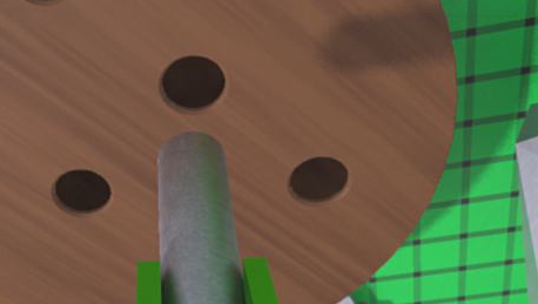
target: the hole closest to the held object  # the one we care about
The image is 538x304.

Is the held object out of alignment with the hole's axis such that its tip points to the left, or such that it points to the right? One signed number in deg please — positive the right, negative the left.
-2
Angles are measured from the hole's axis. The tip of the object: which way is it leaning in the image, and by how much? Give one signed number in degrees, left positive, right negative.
2°
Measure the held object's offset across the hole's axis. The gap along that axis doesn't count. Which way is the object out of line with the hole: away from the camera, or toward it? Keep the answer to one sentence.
It is out of line toward the camera.
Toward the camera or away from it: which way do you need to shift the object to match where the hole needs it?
Away
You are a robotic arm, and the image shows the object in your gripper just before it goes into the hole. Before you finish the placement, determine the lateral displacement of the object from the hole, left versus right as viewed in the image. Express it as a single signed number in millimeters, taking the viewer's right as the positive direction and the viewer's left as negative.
-1.0 mm
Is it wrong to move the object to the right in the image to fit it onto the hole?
No
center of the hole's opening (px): [193, 85]
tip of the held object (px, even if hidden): [190, 154]
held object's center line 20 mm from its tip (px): [195, 214]
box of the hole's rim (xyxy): [161, 57, 225, 112]
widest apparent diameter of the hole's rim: 64 px
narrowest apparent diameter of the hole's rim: 55 px
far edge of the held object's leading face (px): [191, 173]
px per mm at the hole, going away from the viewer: 3.4
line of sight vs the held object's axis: 36 degrees
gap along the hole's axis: 36.3 mm
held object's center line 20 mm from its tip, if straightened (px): [192, 214]
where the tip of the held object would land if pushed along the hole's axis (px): [189, 68]
